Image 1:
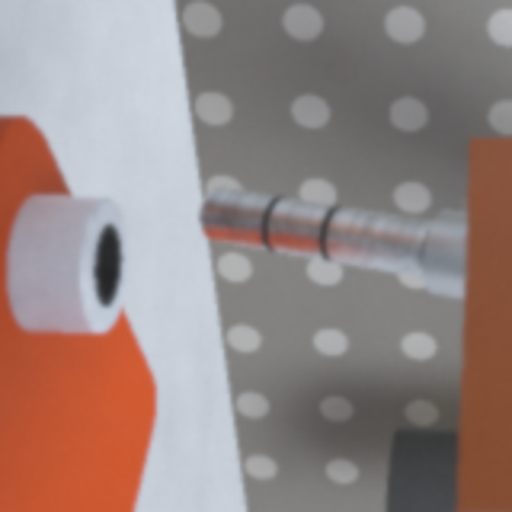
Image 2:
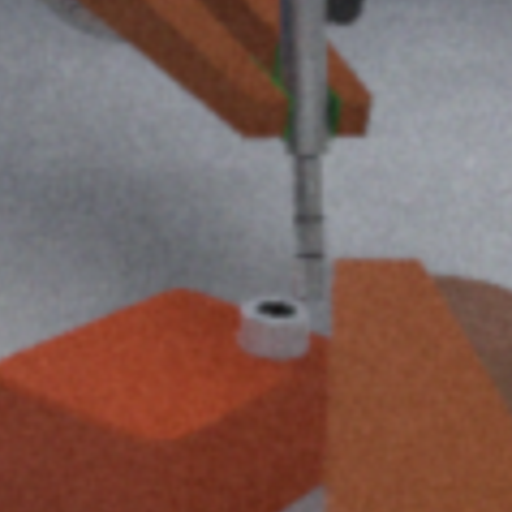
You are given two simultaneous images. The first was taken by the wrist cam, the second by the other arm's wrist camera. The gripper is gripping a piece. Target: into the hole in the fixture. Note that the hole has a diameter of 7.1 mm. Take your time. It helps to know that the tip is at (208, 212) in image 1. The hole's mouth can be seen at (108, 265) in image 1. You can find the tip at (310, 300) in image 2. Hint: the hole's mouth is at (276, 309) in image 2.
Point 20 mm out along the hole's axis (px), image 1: (288, 272)
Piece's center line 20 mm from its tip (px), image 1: (359, 237)
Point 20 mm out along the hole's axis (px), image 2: (285, 222)
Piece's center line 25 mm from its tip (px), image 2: (307, 179)
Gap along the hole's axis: 7.7 mm
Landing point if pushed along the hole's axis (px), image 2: (307, 334)
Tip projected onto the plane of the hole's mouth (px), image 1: (145, 210)
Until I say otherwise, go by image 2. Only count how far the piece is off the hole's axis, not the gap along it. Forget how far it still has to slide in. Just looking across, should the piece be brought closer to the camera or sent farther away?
farther away
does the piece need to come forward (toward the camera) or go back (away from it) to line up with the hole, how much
back, 11.8 mm
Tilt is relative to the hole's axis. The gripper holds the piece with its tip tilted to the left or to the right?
The tip is tilted to the right.
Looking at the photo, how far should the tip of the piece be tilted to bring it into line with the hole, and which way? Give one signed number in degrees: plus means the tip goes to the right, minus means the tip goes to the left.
-8°
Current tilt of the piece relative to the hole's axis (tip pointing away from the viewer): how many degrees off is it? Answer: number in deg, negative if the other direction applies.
-17
